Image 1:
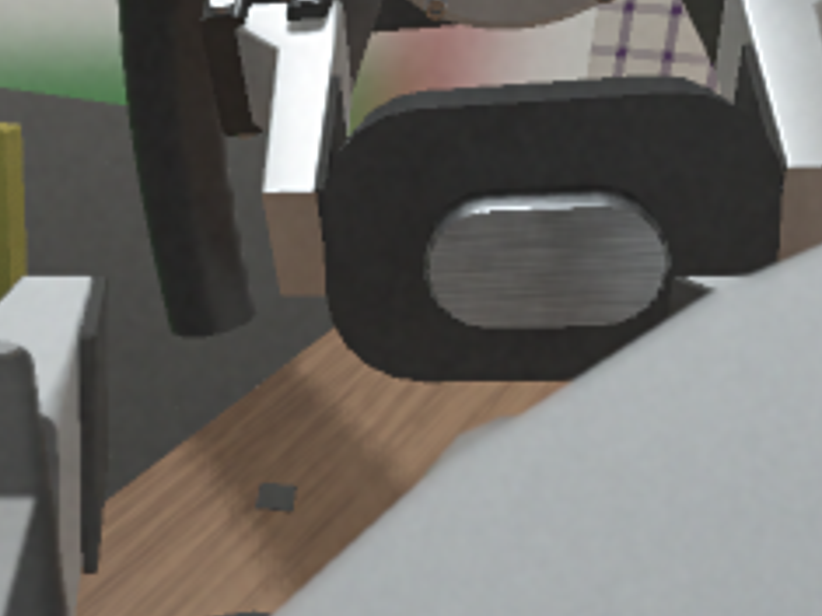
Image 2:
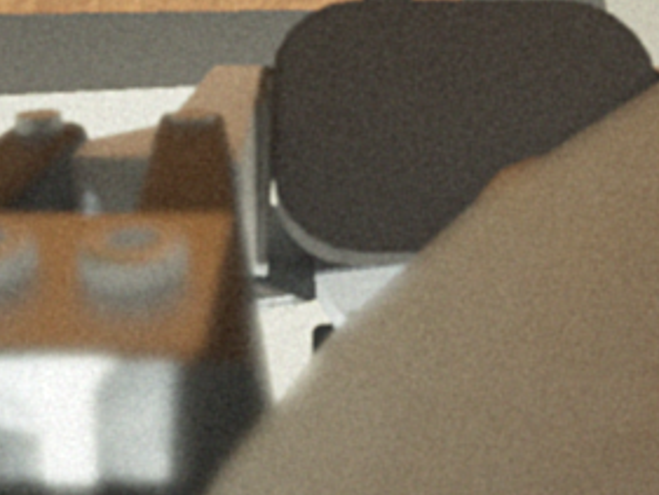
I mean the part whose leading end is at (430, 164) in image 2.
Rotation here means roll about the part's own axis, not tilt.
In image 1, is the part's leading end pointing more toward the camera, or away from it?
toward

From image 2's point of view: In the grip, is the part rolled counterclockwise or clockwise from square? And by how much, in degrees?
0.0°

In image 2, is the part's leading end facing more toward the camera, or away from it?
away
